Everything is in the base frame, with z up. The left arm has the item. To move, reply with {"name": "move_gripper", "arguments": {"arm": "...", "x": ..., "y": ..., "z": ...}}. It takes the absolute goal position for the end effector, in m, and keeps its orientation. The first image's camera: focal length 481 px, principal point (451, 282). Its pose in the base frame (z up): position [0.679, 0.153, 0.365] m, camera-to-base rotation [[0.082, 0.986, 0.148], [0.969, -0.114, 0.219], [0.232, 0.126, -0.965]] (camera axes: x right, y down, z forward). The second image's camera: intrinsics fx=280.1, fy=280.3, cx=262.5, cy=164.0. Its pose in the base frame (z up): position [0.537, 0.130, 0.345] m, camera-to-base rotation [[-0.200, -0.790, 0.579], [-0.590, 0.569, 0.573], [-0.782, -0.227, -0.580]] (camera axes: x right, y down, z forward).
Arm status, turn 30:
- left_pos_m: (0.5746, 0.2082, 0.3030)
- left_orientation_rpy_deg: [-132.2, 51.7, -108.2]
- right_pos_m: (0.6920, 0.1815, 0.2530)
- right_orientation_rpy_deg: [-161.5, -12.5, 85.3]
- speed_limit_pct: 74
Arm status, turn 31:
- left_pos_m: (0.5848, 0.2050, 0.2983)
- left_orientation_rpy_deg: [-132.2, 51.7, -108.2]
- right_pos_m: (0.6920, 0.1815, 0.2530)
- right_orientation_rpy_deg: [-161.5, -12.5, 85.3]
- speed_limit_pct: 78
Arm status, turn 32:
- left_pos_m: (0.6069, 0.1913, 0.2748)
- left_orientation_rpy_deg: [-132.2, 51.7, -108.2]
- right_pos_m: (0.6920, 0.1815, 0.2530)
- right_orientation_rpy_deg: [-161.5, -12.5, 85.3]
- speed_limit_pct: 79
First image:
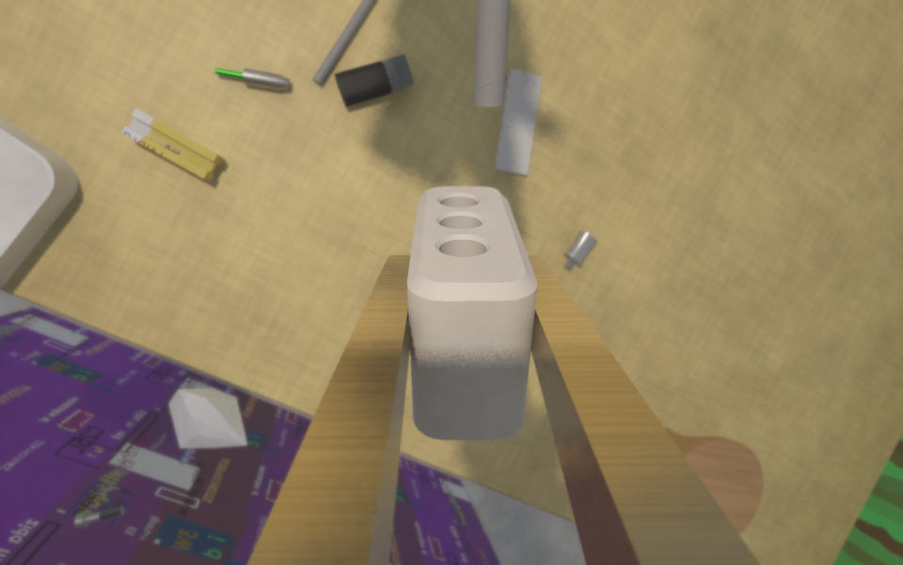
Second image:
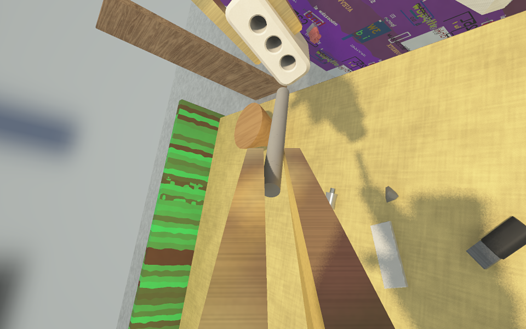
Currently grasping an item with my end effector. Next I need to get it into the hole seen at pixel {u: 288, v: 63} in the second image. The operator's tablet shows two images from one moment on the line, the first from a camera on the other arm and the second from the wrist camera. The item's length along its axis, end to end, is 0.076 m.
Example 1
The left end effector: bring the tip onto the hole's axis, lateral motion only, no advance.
{"name": "move_gripper", "arguments": {"arm": "left", "x": 0.6080, "y": 0.1835, "z": 0.2779}}
